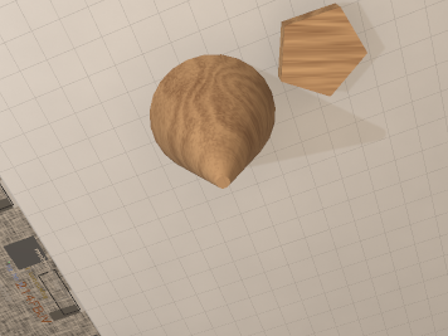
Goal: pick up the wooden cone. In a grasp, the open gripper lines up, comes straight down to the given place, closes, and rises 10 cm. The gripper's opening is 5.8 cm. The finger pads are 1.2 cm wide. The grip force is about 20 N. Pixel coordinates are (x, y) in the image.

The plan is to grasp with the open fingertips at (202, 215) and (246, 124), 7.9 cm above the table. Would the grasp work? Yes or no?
Yes
